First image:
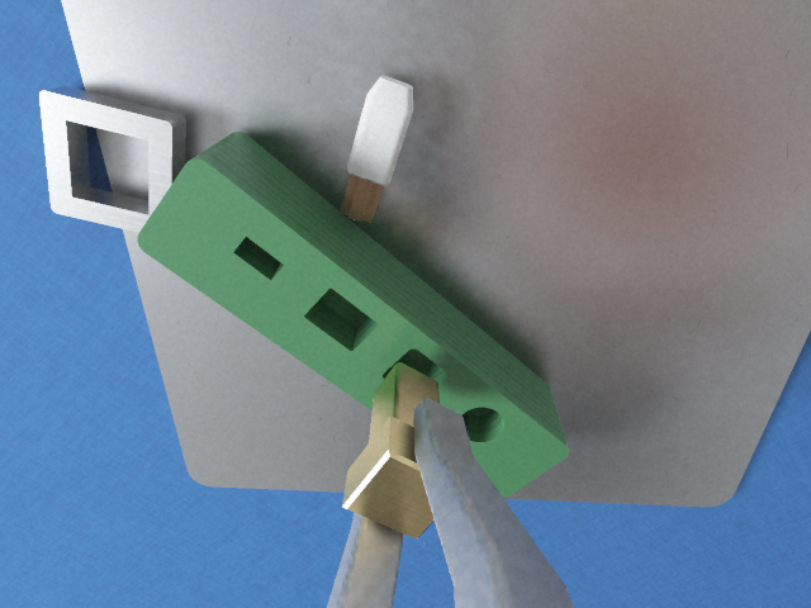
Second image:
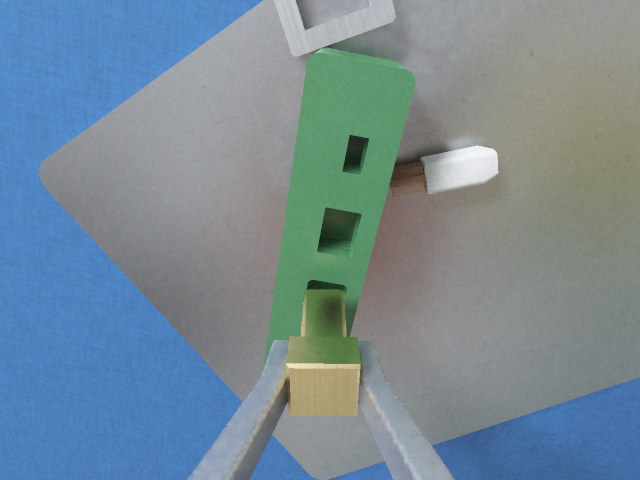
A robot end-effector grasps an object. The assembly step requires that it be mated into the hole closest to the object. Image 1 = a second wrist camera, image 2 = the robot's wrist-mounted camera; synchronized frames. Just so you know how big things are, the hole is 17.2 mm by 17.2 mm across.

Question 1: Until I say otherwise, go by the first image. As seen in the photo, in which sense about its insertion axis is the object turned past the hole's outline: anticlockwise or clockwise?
anticlockwise
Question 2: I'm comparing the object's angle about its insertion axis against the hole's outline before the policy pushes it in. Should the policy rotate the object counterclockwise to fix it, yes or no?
No.
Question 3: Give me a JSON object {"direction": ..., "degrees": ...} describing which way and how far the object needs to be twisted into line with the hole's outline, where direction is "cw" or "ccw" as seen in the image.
{"direction": "cw", "degrees": 9}
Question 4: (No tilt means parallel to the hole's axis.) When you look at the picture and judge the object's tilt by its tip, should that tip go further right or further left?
The tip should go further right.
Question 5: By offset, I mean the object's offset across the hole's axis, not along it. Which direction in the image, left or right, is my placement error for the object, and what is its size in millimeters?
Left, 2.7 mm
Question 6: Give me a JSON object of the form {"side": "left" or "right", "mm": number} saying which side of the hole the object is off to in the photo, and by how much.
{"side": "left", "mm": 2.7}
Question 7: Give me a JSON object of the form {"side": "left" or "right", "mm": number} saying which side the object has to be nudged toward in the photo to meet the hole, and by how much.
{"side": "right", "mm": 2.7}
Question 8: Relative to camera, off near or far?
Near
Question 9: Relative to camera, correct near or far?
Far
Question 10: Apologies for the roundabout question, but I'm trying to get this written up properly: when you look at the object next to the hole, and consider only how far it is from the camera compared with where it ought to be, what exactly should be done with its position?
Move it farther from the camera
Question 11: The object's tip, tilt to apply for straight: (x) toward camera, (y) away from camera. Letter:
x
